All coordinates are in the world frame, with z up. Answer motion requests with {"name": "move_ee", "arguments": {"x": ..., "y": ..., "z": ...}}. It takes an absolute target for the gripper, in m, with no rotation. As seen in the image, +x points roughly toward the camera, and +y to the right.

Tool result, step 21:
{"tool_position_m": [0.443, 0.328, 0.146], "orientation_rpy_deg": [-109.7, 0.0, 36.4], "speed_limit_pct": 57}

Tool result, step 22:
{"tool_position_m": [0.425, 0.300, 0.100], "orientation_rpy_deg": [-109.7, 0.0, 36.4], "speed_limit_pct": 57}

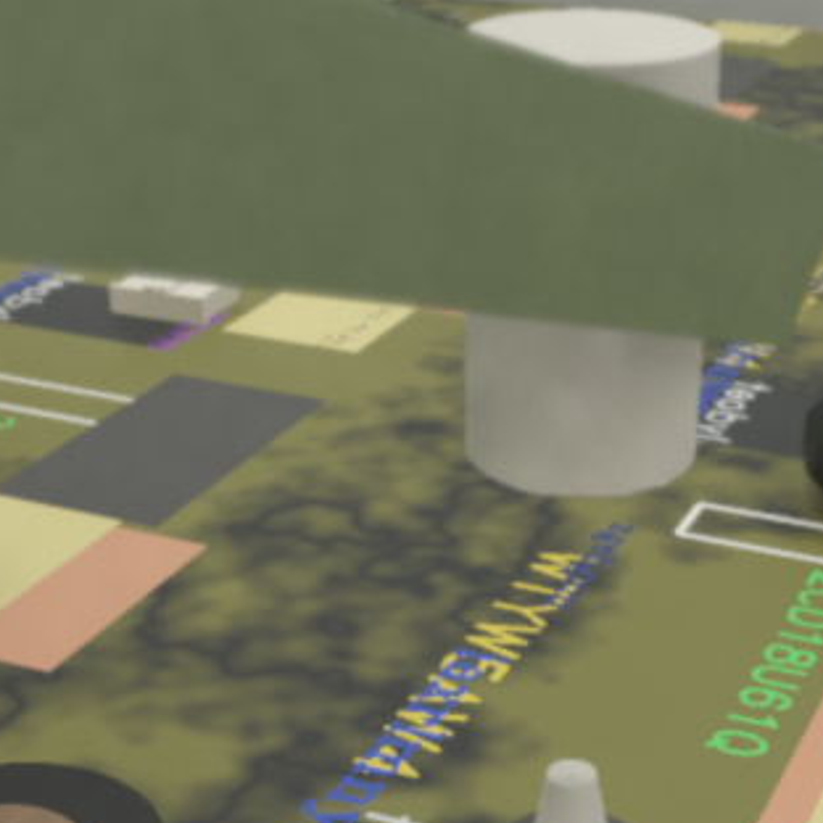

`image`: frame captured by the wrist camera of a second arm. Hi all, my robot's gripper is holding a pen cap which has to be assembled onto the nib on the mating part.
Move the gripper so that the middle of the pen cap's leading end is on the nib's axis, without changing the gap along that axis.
{"name": "move_ee", "arguments": {"x": 0.425, "y": 0.300, "z": 0.100}}
